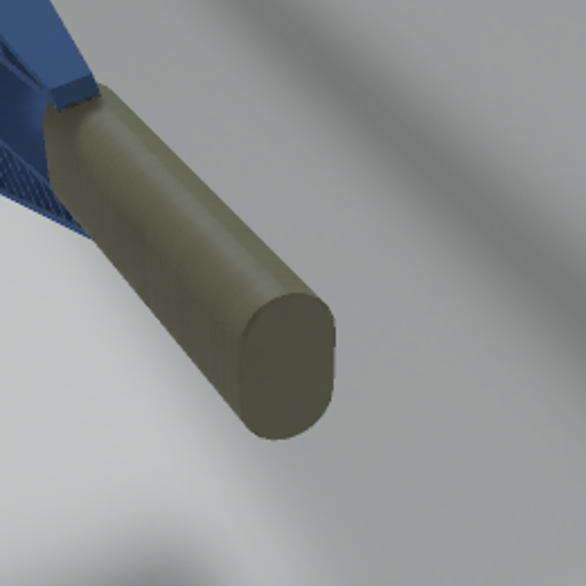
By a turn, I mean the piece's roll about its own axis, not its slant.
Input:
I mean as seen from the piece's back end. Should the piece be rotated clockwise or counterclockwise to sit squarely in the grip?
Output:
Clockwise
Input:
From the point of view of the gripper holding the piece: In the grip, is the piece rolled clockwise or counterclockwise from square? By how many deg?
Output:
Counterclockwise, 16 deg
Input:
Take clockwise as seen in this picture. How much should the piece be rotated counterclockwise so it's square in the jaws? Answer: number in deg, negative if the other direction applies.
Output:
+16
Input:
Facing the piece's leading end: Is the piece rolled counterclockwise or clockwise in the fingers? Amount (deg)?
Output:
Clockwise, 16 deg
